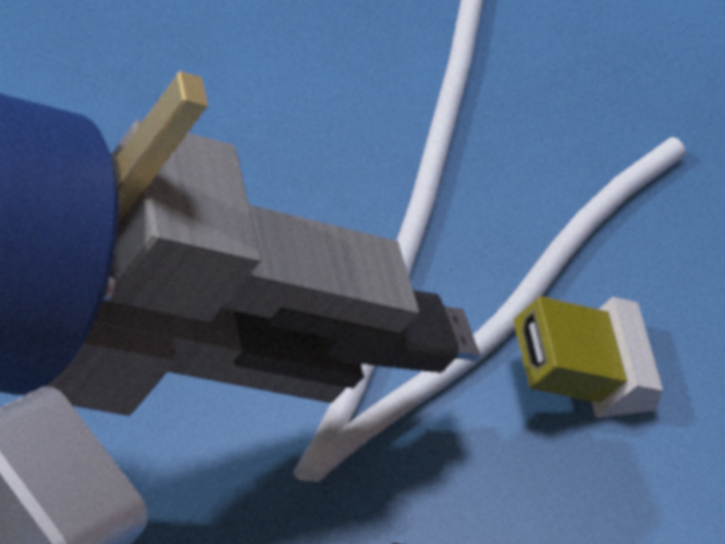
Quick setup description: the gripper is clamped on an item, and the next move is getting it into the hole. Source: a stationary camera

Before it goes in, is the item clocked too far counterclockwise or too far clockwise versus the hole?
counterclockwise
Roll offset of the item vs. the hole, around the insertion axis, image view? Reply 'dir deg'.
ccw 5
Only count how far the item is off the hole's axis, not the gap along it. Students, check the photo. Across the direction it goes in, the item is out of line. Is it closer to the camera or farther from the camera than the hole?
Closer
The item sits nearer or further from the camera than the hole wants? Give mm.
Nearer, 3.9 mm.
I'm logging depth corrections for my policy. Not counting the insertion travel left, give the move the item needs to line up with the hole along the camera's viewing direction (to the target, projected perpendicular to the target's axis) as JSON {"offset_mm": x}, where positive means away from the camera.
{"offset_mm": 3.9}
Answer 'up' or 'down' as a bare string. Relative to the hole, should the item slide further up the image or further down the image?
up
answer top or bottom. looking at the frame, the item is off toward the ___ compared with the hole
bottom
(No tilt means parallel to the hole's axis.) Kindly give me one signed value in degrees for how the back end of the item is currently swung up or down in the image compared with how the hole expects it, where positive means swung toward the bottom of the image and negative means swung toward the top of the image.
+3°
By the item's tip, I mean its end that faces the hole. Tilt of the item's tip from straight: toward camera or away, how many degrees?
Away, 4°
